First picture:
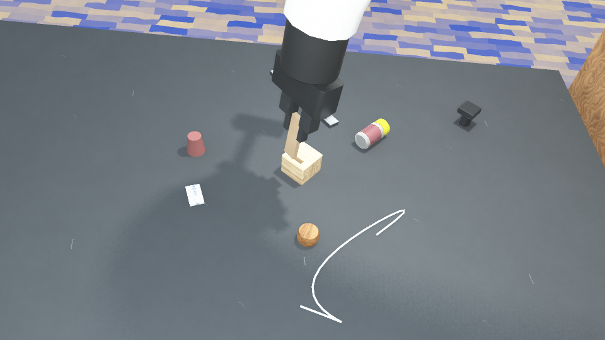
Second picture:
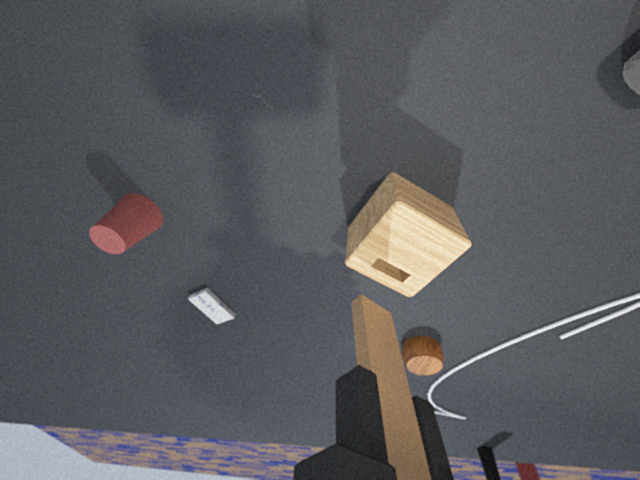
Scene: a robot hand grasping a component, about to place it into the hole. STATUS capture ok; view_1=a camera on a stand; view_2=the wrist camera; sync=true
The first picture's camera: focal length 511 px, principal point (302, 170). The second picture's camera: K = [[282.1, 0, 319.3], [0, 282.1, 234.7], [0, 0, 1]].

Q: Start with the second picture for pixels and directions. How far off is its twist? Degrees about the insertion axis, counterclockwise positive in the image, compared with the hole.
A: -9
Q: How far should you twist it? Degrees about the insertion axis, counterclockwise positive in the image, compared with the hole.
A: +9
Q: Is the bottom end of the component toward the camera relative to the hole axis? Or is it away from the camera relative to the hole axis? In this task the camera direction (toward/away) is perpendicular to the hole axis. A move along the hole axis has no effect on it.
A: Away
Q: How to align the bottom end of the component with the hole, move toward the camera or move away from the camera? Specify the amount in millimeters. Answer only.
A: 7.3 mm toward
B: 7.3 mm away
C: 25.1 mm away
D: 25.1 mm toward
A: A
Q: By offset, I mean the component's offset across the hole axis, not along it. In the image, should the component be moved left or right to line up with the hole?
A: Right
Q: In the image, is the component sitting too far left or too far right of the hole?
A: Left
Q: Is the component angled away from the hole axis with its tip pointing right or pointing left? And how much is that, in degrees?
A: 6° left
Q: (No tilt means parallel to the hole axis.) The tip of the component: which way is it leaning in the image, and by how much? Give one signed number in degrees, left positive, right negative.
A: 6°
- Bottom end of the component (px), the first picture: (290, 154)
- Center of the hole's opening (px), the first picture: (297, 159)
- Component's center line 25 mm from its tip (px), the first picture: (293, 140)
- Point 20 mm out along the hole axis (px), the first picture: (298, 148)
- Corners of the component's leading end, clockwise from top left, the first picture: (283, 150), (287, 149), (296, 157), (292, 159)
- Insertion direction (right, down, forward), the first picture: [-0.08, 0.66, 0.75]
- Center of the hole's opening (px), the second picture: (390, 270)
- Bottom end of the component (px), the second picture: (371, 307)
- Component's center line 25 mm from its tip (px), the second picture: (379, 356)
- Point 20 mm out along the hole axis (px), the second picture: (394, 302)
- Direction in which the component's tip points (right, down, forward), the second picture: [0.03, -0.53, 0.85]
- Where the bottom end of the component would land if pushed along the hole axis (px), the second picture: (370, 282)
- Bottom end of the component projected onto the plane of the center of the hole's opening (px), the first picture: (289, 162)
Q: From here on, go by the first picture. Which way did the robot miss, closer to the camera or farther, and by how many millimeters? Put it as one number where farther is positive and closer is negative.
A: -7.4 mm
